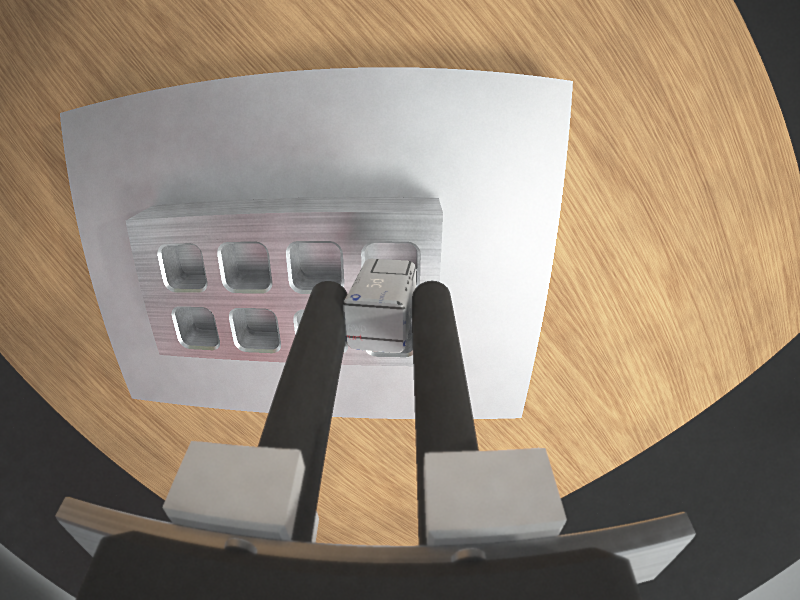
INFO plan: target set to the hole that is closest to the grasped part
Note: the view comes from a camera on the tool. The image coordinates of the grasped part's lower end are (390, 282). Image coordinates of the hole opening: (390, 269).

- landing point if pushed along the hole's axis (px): (392, 260)
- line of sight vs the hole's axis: 23.2 degrees
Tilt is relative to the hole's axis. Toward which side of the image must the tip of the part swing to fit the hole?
Left
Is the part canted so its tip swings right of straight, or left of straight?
Right
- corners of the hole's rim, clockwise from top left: (364, 244), (418, 244), (416, 293), (365, 292)
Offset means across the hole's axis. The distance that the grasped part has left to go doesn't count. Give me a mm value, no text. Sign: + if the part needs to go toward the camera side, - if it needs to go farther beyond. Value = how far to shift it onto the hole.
-4.1
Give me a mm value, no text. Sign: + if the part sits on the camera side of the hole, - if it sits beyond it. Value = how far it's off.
4.1
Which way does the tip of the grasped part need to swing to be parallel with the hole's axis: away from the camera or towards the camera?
away
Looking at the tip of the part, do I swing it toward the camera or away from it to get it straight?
Away
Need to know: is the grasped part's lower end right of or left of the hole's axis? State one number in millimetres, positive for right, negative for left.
0.1
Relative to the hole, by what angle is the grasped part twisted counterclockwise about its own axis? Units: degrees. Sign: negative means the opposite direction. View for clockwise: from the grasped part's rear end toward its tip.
0.5
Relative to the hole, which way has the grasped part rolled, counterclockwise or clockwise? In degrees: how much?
counterclockwise, 0.5 degrees
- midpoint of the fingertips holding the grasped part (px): (380, 305)
